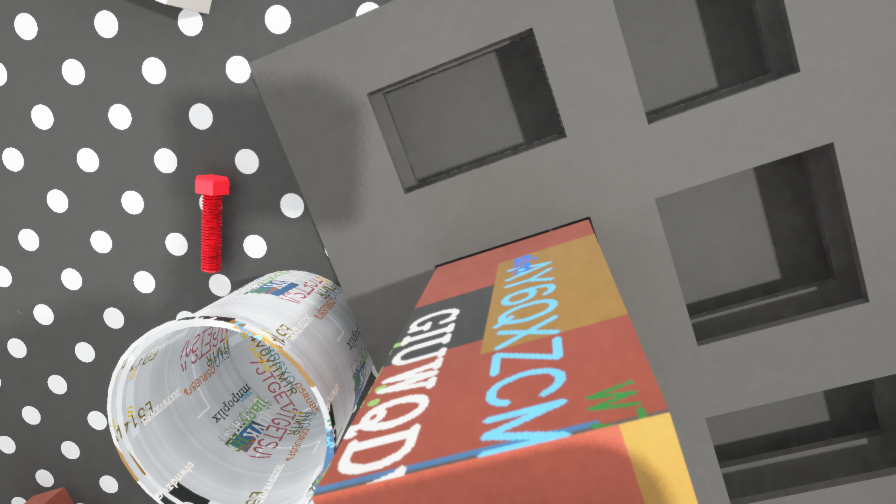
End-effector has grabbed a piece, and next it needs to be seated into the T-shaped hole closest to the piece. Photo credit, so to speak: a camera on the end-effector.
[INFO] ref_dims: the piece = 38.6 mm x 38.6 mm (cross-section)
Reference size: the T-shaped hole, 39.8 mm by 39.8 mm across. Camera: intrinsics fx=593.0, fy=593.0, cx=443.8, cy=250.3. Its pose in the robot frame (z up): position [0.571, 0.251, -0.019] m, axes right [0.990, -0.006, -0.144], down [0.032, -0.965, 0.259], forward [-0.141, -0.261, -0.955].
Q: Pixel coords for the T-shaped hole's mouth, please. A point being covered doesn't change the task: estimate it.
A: (535, 315)
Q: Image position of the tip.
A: (535, 315)
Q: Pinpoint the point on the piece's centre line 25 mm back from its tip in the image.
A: (535, 358)
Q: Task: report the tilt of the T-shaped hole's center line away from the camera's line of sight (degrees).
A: 21°
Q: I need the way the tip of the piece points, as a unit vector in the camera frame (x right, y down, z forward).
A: [0.14, -0.26, 0.96]
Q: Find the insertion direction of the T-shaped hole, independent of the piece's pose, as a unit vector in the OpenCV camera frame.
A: [0.14, -0.26, 0.96]
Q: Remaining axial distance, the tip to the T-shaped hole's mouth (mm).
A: 0 mm
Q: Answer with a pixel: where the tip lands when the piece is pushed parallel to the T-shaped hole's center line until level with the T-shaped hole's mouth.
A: (535, 315)
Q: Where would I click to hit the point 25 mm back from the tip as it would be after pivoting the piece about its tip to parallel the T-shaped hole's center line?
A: (535, 358)
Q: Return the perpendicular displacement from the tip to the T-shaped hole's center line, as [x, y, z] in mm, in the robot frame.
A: [0.0, 0.0, 0.0]
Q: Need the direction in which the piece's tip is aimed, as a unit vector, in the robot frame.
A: [0.00, 0.00, -1.00]
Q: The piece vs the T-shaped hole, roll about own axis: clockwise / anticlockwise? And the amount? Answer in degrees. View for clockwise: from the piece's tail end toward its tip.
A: 0°
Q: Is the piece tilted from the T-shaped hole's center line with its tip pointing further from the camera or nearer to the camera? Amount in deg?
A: 0°
